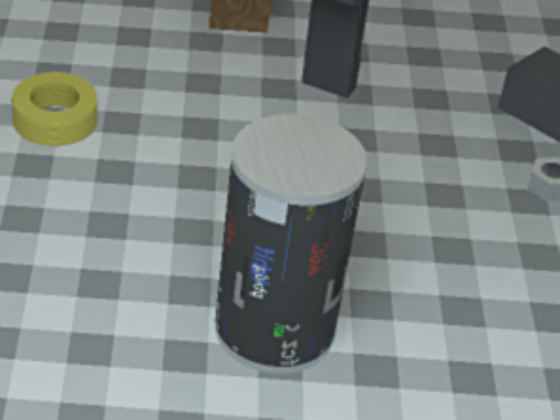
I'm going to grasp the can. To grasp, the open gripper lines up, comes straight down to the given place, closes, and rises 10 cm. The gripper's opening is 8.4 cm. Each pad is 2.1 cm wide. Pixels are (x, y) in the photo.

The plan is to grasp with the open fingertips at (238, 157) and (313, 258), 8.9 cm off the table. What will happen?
It's held firmly, and lifts cleanly.
